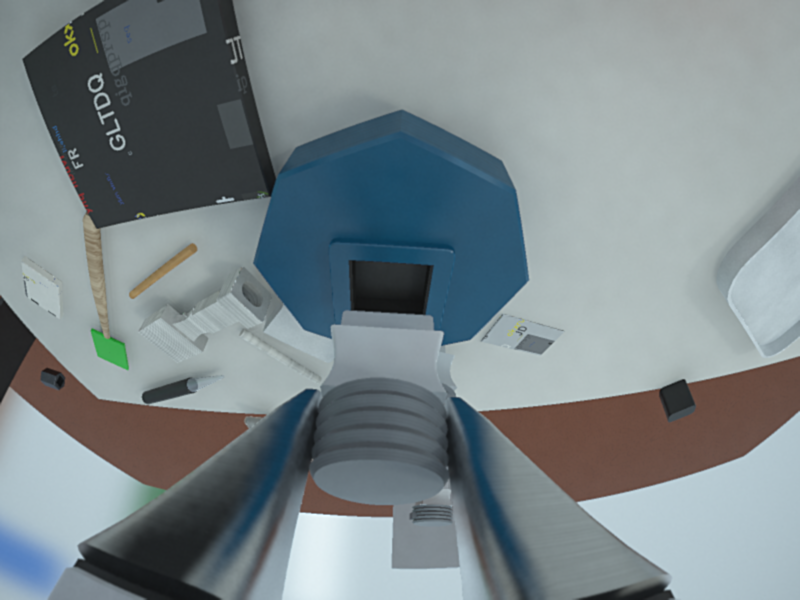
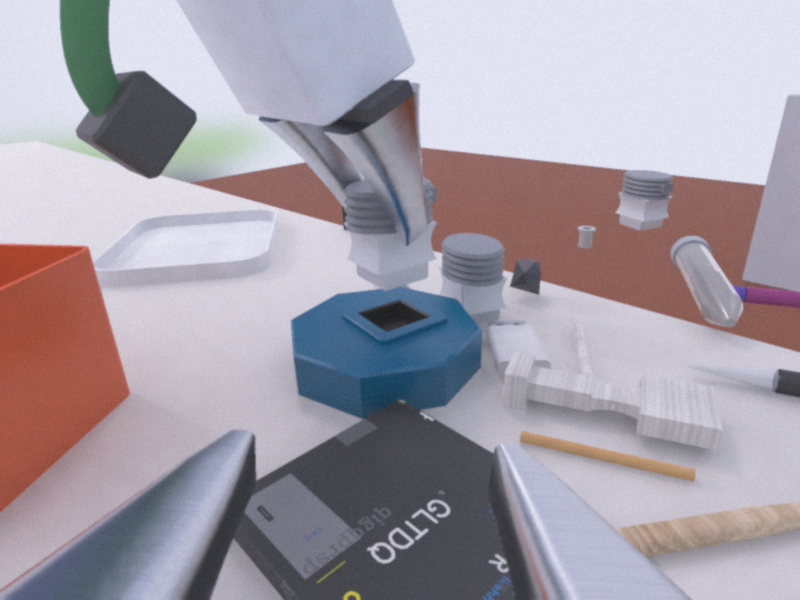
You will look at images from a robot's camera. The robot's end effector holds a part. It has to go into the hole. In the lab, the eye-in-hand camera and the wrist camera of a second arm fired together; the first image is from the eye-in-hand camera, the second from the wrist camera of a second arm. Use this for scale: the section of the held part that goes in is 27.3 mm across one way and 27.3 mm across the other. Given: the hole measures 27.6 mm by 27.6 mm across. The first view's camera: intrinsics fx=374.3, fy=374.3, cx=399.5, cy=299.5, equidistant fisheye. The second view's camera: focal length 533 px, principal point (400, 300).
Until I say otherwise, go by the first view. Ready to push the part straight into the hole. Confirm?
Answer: Yes. It's lined up and straight, so slide it straight in.
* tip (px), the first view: (386, 339)
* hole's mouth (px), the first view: (389, 292)
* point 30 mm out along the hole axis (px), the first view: (385, 359)
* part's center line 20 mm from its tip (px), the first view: (383, 391)
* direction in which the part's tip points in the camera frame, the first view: [0.02, -0.72, 0.70]
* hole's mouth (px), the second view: (393, 314)
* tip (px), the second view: (392, 277)
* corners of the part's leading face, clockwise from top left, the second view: (358, 276), (398, 265), (426, 278), (385, 290)
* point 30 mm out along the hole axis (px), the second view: (391, 263)
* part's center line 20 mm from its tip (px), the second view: (390, 241)
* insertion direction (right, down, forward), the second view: [0.03, 0.91, 0.41]
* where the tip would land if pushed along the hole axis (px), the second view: (393, 314)
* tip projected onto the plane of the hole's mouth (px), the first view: (389, 292)
